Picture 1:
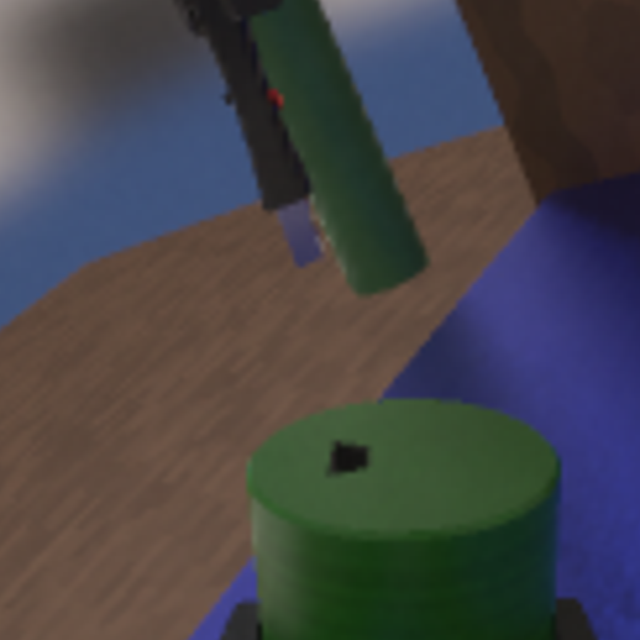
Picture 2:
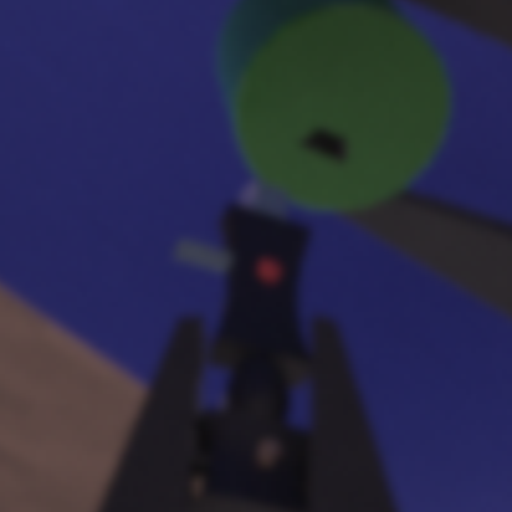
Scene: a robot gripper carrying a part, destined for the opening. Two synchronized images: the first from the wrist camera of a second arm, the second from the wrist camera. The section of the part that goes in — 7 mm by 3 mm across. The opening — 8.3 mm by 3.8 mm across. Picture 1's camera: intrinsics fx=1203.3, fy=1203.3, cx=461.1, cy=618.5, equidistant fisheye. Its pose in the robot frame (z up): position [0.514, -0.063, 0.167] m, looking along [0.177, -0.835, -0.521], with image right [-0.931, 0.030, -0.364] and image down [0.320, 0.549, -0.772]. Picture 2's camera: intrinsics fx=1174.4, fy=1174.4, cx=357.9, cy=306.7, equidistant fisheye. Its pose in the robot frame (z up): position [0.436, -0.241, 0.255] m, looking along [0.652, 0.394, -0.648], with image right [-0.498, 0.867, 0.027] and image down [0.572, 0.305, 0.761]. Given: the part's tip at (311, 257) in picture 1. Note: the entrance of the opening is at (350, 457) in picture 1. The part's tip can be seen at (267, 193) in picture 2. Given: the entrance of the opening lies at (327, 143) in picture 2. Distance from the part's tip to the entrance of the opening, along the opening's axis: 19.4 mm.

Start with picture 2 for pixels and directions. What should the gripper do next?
Swing the part's back end 14° right and 10° toward the camera, pivoting on its leading end. Roll it 6° clockwise, as seen from its back end. Shift the part 11.0 mm right and 5.5 mm away from the camera. Then guide it straight in.
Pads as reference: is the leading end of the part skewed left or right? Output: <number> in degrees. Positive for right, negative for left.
0
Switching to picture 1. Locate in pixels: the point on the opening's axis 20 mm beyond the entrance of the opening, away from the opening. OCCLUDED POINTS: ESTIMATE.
(342, 282)
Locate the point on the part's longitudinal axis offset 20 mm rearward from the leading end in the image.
(250, 90)
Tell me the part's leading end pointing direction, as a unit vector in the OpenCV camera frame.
[0.29, 0.82, 0.49]
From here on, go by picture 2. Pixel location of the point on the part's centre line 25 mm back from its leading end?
(261, 320)
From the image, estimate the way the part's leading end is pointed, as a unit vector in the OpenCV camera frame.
[-0.03, -0.70, 0.71]
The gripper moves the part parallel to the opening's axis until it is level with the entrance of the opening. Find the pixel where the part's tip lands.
(250, 140)
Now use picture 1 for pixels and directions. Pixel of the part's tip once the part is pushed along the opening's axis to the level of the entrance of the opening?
(319, 416)
